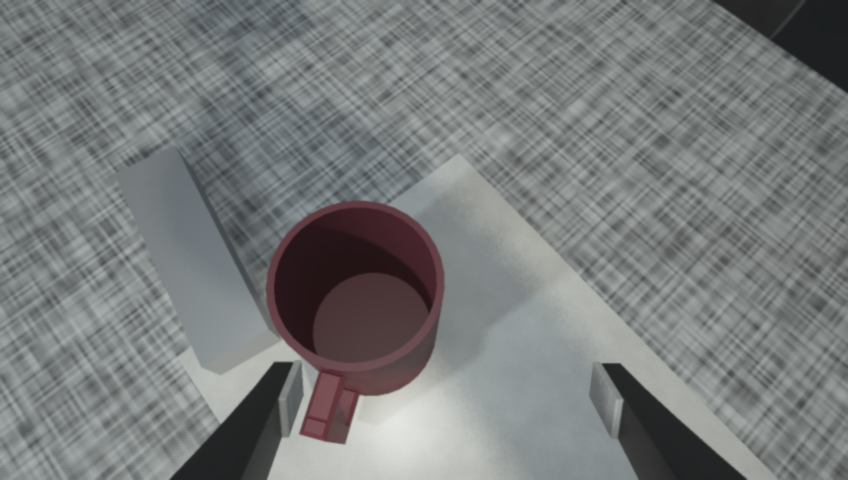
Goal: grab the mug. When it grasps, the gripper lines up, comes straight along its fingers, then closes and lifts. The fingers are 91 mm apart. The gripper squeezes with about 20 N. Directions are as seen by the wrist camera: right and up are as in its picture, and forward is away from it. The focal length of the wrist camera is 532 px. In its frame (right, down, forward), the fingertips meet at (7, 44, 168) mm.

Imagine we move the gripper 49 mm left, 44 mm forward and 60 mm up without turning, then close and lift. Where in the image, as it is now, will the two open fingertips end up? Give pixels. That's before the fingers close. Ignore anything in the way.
(206, 197) and (434, 199)

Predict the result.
The fingers miss it, and close on air.
